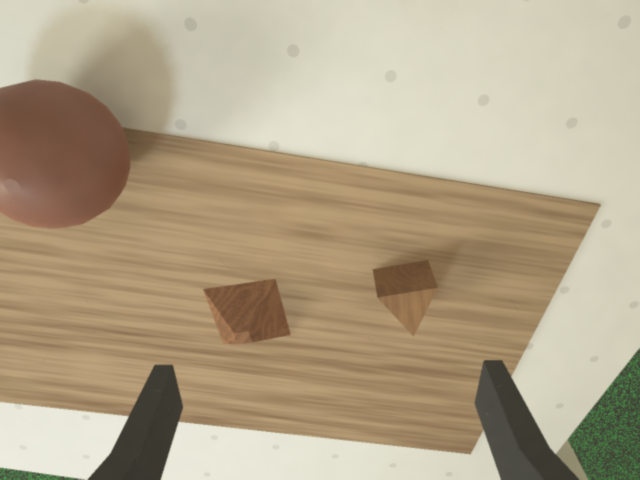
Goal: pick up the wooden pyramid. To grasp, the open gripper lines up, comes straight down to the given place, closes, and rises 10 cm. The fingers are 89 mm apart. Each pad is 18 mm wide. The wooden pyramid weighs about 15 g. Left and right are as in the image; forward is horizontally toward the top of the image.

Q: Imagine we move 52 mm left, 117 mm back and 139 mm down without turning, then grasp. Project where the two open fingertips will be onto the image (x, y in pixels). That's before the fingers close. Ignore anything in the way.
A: (180, 349) and (312, 347)

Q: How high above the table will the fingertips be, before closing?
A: 16 mm

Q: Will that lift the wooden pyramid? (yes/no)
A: no
